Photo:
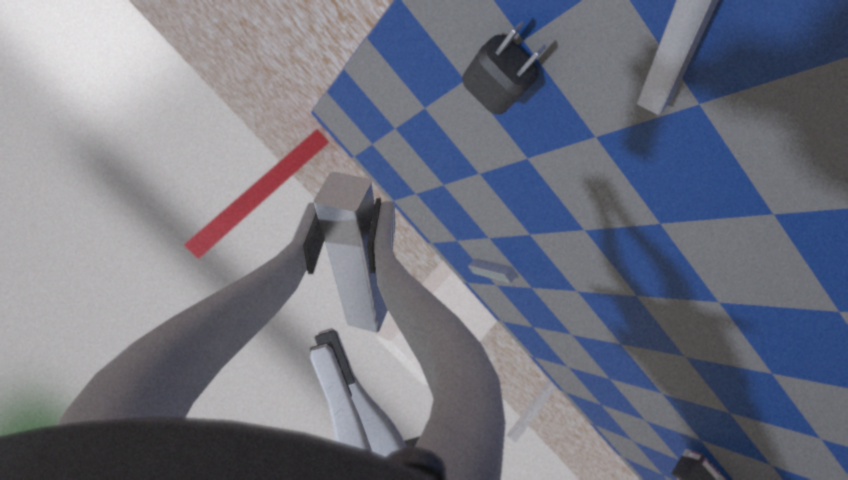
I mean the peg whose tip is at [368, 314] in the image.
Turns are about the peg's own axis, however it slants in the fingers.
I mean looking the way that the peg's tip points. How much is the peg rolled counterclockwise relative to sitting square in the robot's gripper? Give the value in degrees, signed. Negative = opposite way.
-17
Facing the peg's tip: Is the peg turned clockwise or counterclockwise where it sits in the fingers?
Counterclockwise
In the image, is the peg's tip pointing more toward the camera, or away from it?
Away
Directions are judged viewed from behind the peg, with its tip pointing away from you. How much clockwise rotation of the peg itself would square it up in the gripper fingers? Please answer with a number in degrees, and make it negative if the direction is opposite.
-17
